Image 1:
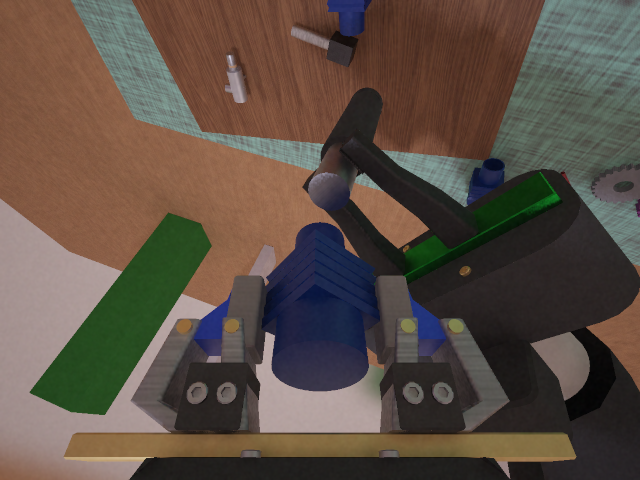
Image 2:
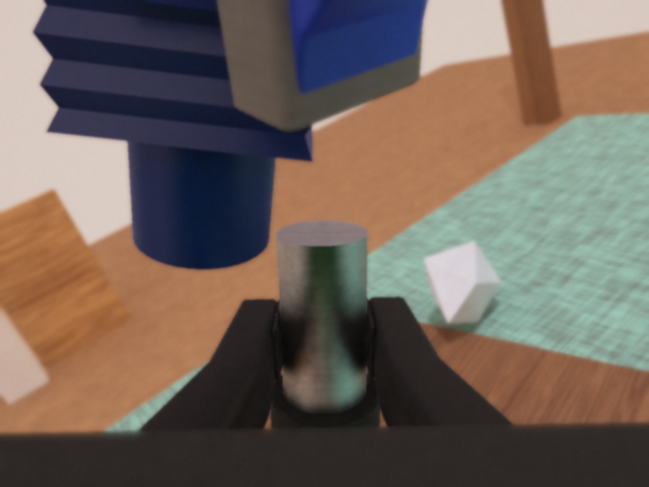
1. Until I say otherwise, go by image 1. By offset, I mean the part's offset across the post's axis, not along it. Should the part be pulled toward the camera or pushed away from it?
pulled
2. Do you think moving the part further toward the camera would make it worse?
No
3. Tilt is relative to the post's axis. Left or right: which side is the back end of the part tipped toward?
Right
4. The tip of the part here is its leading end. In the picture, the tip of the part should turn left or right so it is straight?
right
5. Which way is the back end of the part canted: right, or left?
It's canted right.
